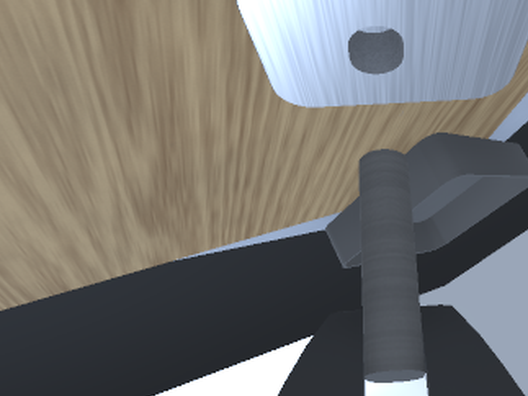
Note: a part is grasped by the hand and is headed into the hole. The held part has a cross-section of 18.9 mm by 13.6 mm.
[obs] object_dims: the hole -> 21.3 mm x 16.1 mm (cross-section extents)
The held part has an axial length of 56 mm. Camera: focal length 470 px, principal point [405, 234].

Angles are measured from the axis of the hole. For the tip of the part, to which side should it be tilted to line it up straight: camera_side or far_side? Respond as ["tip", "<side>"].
["tip", "camera_side"]
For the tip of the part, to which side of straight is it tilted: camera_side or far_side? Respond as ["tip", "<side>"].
["tip", "far_side"]
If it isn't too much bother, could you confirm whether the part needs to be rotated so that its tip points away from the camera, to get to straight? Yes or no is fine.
No
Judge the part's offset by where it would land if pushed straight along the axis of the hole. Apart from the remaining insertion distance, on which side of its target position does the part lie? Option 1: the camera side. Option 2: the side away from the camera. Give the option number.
2
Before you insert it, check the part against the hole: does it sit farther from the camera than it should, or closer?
Farther
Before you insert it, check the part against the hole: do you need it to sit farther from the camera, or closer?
Closer
